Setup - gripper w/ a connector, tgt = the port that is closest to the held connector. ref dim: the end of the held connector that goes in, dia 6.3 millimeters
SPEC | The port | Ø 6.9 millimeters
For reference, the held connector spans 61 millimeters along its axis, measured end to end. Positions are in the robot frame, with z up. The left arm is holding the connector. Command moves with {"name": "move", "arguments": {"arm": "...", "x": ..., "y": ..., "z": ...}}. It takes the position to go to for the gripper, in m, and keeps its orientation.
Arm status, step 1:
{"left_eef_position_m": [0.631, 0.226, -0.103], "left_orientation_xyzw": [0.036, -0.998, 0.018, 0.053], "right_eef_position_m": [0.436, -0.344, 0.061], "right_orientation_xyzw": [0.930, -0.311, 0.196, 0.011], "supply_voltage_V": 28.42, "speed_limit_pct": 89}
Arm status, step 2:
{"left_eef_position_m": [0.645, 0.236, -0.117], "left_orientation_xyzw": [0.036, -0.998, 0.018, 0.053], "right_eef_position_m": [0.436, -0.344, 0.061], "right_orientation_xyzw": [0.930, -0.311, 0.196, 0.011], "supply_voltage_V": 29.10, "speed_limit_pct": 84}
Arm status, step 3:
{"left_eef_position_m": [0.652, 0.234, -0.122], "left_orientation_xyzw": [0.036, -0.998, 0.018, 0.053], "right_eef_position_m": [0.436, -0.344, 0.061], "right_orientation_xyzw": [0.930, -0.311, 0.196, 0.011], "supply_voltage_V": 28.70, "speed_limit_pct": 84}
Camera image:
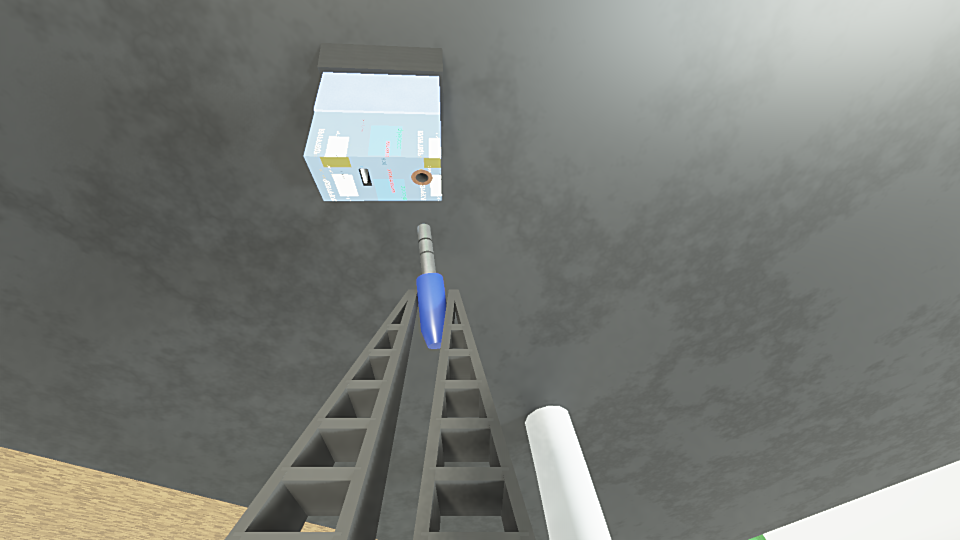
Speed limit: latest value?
84%

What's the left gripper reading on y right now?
0.234
